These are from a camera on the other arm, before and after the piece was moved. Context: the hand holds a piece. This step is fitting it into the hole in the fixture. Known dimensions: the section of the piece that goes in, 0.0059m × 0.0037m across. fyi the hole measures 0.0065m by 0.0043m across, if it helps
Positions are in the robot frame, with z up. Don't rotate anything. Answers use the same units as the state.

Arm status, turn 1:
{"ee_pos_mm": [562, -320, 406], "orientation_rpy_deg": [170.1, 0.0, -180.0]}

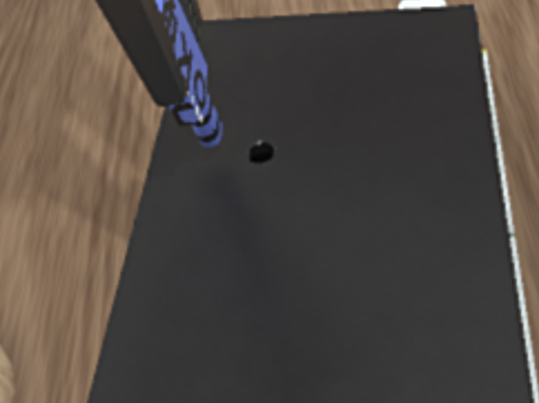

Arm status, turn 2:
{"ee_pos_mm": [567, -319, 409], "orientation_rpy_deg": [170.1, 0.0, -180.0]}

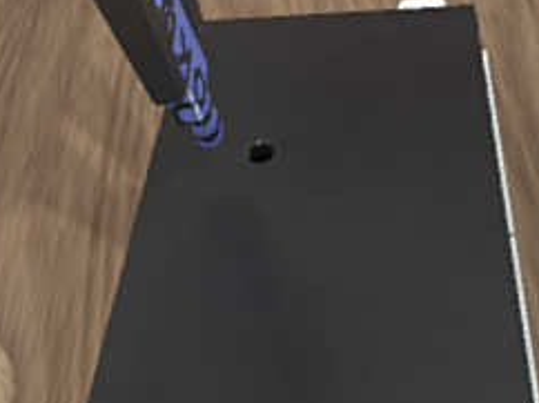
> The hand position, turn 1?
[562, -320, 406]

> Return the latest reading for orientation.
[170.1, 0.0, -180.0]

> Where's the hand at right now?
[567, -319, 409]

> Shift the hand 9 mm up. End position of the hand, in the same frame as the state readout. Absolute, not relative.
[567, -319, 418]
